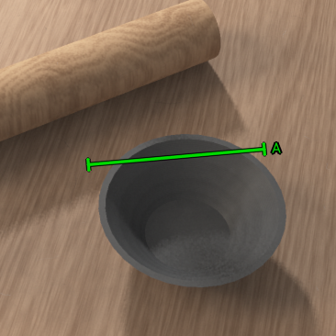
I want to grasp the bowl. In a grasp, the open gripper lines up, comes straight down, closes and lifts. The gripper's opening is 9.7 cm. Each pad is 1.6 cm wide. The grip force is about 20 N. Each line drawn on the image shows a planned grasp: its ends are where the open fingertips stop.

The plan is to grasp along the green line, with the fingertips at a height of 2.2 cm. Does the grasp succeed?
No
